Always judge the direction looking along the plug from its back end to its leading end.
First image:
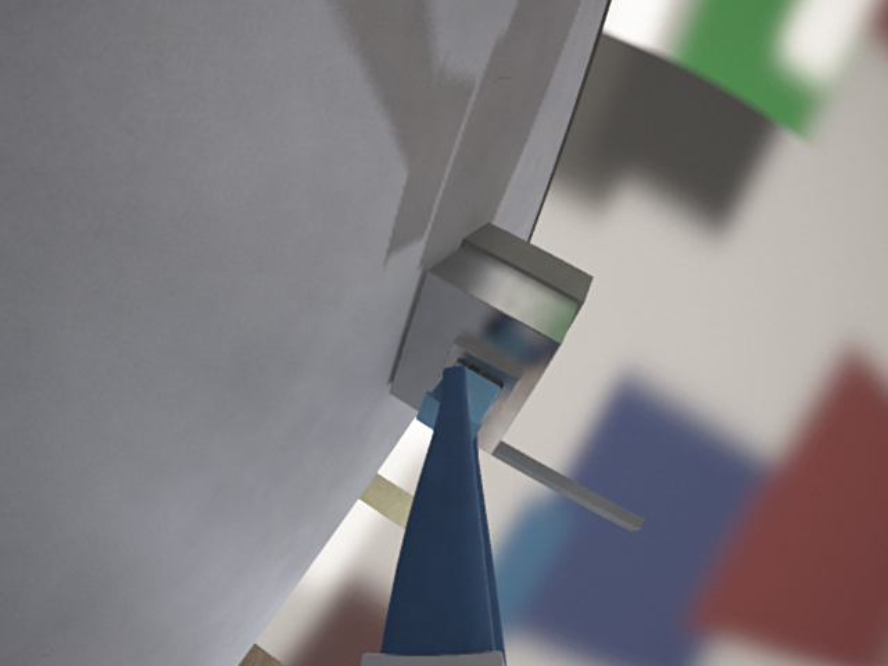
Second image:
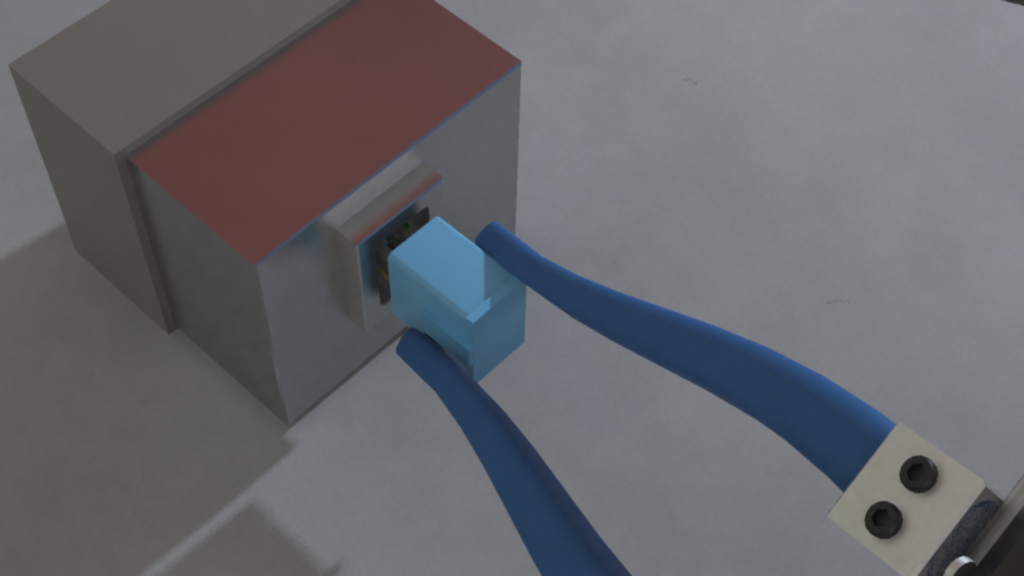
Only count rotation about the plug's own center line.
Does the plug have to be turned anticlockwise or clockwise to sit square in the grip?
anticlockwise

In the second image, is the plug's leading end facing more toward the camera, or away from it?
away
